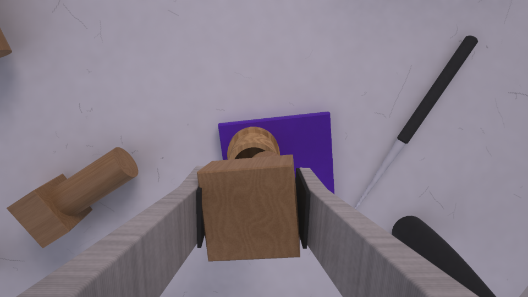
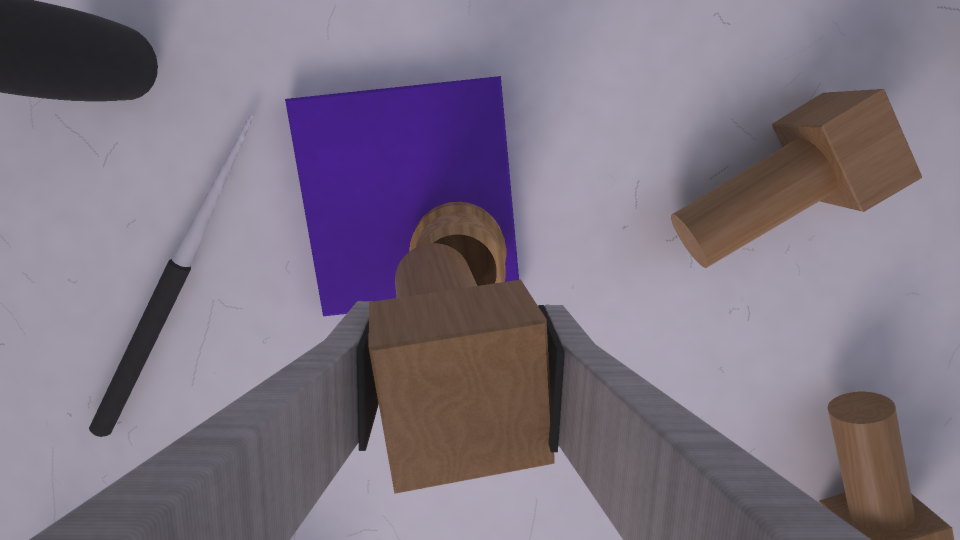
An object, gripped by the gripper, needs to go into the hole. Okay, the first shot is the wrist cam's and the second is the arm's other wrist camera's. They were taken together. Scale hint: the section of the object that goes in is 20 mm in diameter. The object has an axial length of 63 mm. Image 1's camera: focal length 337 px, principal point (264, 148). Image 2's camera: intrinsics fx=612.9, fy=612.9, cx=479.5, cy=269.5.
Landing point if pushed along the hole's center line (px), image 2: (434, 273)
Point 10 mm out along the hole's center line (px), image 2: (457, 282)
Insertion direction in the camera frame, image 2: [-0.03, -0.24, 0.97]
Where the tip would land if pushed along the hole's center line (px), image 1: (266, 167)
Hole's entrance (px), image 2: (457, 272)
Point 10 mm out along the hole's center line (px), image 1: (253, 174)

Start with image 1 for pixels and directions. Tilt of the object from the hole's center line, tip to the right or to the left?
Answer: Right

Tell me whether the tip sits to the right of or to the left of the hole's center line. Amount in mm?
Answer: Right, 6.5 mm

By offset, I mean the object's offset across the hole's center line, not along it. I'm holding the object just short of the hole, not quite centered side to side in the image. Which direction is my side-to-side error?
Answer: Rightward.
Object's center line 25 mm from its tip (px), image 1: (261, 184)
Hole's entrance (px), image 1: (253, 167)
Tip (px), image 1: (267, 171)
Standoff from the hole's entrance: 6.3 mm

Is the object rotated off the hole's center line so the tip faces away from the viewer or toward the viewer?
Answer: Away
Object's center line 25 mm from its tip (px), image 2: (443, 318)
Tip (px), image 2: (433, 279)
